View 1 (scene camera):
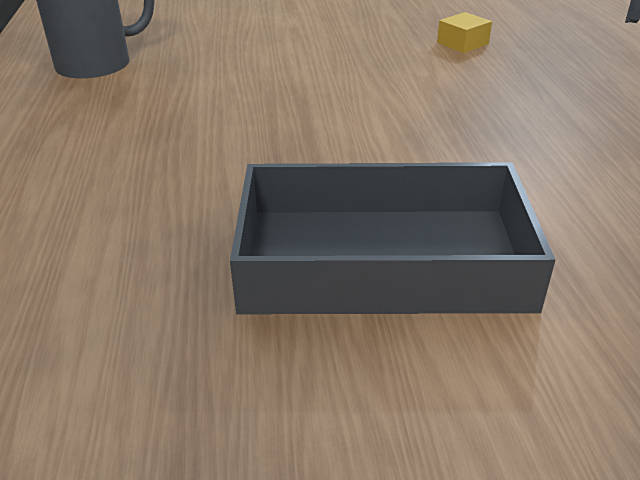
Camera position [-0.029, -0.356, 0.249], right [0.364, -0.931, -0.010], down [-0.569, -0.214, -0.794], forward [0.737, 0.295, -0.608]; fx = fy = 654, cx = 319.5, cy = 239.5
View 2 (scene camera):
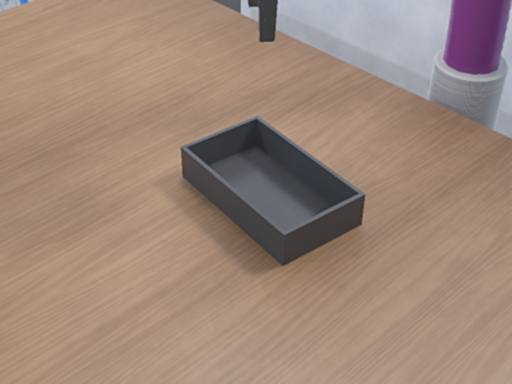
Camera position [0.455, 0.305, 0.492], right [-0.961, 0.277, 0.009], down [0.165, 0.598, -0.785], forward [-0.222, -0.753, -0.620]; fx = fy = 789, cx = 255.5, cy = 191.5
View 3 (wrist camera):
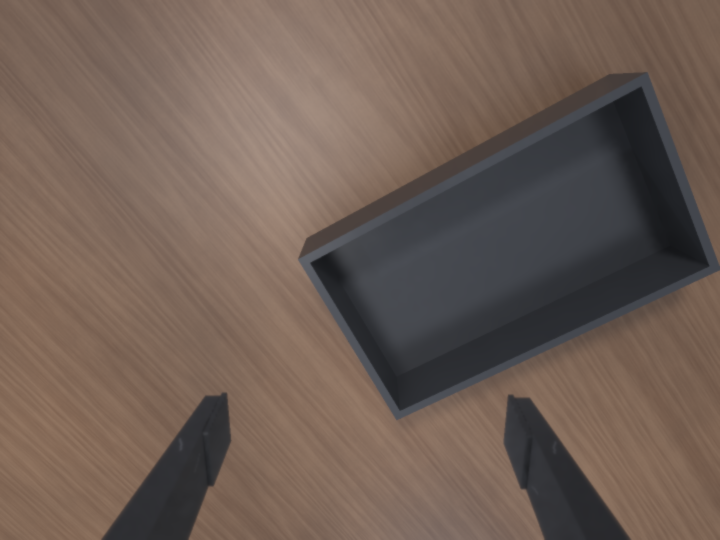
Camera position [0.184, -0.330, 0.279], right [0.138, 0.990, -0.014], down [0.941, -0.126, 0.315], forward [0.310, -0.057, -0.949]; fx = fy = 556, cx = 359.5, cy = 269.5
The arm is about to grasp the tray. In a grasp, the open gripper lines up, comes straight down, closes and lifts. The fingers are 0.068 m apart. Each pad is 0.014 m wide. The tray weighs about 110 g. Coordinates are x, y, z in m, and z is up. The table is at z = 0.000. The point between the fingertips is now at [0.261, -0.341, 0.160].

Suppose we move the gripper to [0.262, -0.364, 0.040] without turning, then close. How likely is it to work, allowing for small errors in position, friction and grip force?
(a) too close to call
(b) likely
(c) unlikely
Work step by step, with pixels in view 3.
Open fingertips: [242, 275] and [391, 276]
Their height above the table: 0.040 m
Way in: clear.
Between the pads: nothing. They close 0.003 m short of it.
Answer: c
